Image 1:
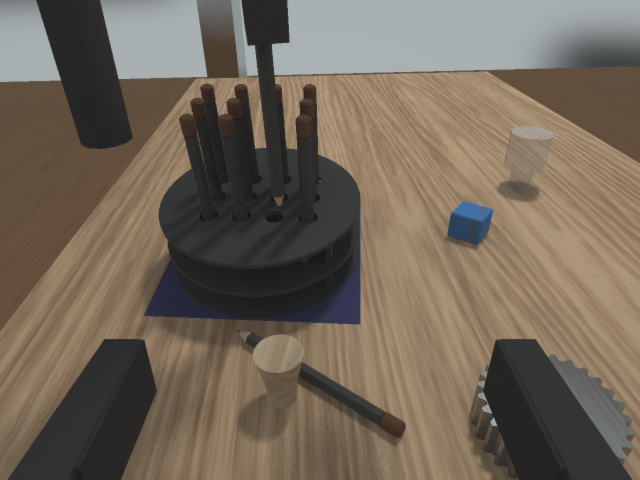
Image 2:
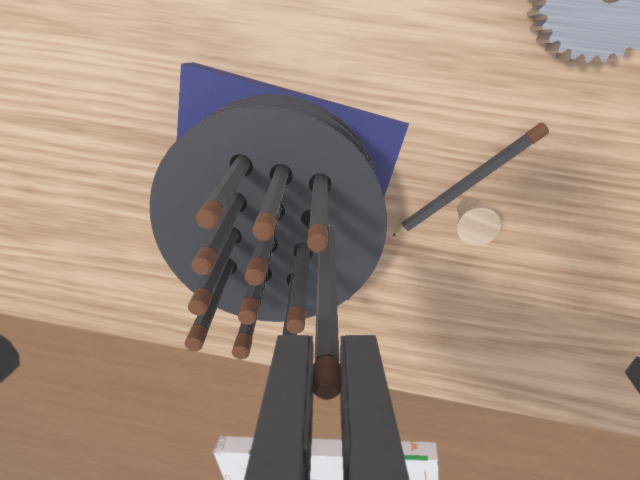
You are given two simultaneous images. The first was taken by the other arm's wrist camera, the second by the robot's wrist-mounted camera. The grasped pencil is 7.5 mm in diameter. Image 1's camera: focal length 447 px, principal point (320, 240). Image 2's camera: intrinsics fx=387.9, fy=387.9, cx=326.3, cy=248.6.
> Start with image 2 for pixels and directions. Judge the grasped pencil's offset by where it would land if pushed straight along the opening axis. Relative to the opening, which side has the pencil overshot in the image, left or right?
Right
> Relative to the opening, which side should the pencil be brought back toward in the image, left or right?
Left
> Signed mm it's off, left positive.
-8 mm
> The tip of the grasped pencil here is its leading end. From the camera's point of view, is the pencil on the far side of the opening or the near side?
The near side
